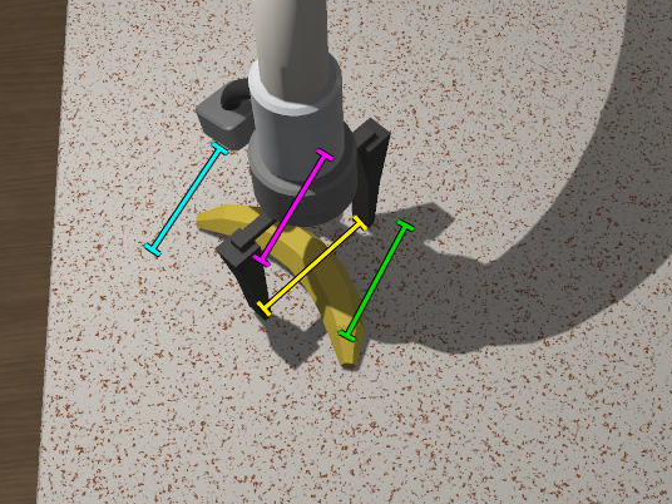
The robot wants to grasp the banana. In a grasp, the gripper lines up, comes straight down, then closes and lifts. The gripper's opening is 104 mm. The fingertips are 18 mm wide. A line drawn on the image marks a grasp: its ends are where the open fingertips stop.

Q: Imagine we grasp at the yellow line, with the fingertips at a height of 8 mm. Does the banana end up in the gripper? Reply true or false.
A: true
